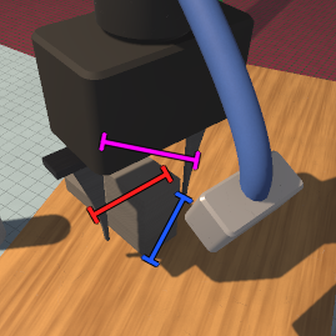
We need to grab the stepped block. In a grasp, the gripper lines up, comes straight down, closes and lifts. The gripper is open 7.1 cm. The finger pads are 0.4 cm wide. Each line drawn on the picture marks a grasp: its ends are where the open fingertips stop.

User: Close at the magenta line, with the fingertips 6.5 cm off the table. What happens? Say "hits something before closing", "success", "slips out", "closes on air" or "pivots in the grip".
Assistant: closes on air
